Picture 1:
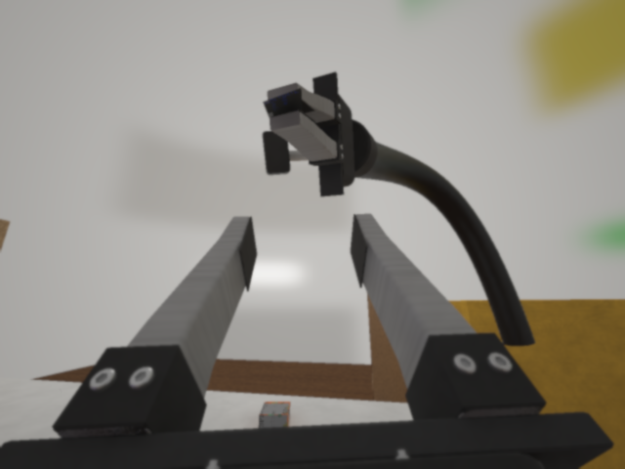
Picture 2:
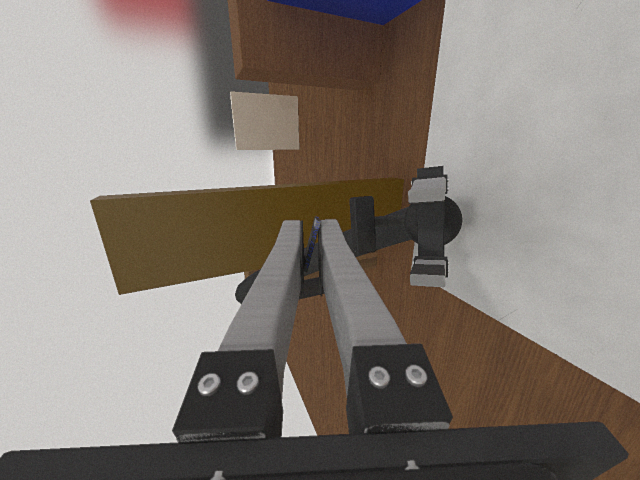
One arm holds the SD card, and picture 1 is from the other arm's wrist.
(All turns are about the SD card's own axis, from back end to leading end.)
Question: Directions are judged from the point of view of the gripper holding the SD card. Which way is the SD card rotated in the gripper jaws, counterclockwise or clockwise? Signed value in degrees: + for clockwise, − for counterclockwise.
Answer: +16.1
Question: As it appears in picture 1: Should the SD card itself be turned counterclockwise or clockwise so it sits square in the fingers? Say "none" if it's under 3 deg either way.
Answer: Clockwise
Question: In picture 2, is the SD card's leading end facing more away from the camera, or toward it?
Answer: Away
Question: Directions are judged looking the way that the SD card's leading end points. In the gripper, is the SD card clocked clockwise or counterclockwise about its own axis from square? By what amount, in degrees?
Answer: 16.1 deg clockwise
